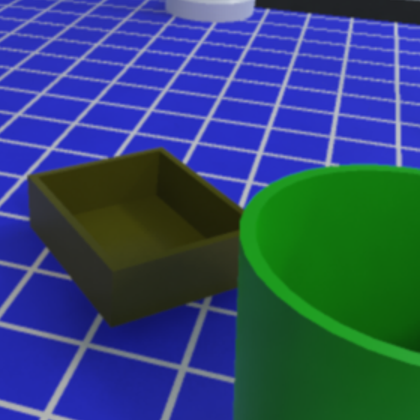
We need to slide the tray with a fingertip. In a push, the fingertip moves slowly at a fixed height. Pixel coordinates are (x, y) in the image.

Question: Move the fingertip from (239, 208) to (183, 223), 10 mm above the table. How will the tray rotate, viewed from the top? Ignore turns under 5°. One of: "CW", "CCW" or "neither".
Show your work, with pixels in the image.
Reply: In the image, it goes mostly left.
The center of mass is at (139, 234).
The push's line passes through the center of mass.
Pushing left, through the center of mass, slides it with almost no turn.
Answer: neither
